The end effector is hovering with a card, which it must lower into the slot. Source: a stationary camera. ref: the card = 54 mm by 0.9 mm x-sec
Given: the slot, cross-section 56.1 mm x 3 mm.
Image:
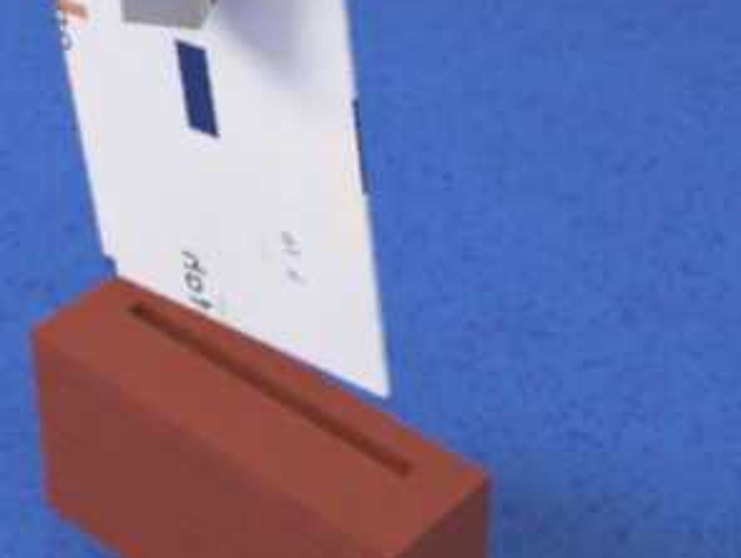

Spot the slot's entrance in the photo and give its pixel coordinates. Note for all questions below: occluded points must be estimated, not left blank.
(264, 384)

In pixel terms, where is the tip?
(241, 329)

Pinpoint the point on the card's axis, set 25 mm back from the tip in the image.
(219, 187)

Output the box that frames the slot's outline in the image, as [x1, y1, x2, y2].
[125, 301, 417, 477]

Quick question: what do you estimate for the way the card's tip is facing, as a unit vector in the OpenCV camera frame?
[0.13, 0.85, 0.51]

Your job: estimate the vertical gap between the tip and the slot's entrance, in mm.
13

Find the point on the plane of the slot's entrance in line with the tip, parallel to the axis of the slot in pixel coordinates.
(243, 397)

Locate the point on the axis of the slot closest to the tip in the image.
(262, 317)

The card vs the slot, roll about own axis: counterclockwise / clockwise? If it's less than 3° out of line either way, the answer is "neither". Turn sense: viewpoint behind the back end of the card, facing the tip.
neither

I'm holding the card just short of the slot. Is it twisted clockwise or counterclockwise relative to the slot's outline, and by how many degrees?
Counterclockwise, 2 degrees.

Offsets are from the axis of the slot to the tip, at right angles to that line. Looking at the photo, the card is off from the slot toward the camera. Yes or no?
Yes

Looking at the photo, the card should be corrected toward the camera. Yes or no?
No

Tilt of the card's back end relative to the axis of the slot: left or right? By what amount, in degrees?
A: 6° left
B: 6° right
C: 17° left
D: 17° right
A

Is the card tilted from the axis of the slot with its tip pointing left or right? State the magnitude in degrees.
6° right

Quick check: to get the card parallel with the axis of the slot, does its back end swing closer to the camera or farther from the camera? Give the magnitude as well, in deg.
1° closer
